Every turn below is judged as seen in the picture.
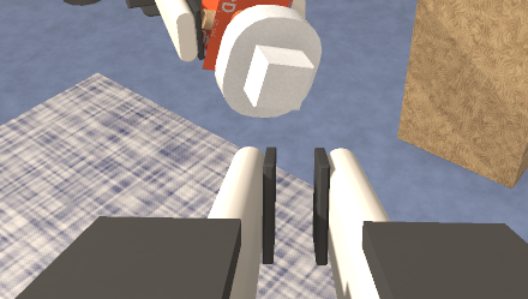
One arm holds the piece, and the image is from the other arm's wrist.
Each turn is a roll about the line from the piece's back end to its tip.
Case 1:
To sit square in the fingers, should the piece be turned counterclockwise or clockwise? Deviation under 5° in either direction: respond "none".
Counterclockwise
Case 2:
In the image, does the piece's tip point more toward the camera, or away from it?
Toward
